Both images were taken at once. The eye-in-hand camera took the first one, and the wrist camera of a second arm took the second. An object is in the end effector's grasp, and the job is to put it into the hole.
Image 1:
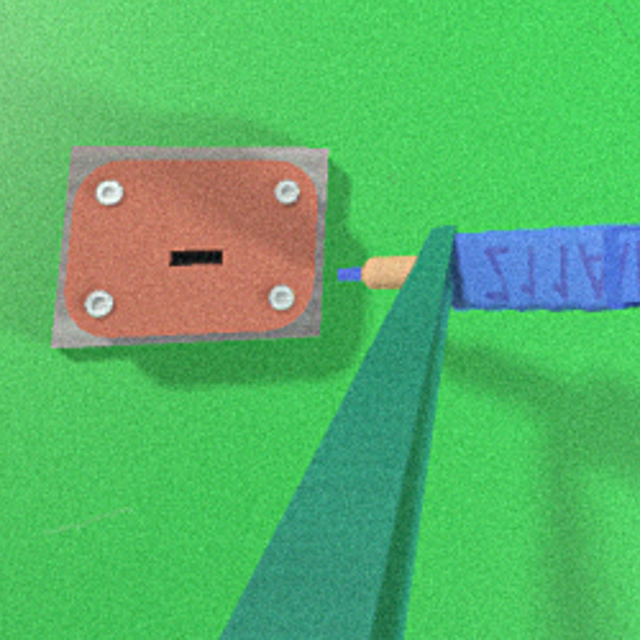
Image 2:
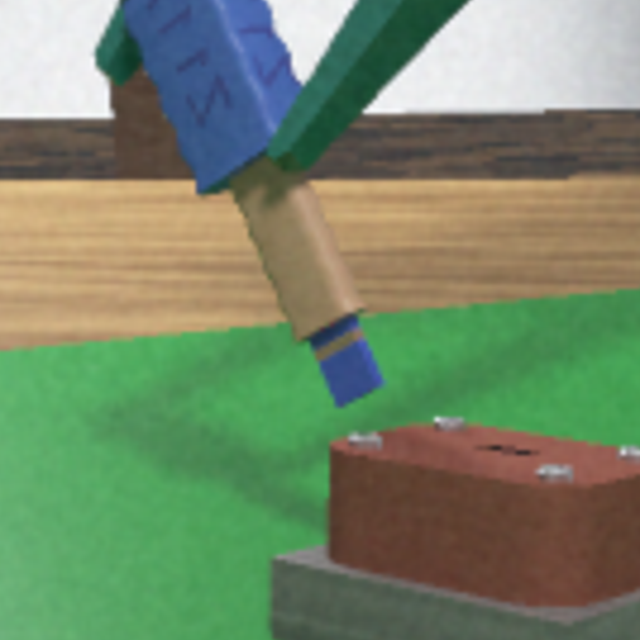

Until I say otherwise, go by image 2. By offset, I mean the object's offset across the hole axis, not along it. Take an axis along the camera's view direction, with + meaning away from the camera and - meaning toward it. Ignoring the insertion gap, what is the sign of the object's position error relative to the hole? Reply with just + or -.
+
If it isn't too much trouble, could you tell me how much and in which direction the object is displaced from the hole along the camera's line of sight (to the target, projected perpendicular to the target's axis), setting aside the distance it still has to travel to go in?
19 mm away from the camera
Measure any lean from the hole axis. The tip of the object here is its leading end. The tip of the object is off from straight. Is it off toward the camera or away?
toward
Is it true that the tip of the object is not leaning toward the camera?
No
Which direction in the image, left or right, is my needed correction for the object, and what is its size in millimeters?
Right, 20 mm
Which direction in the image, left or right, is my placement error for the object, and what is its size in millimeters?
Left, 20 mm
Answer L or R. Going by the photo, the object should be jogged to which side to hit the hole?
R
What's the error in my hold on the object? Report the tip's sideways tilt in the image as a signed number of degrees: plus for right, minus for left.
25°
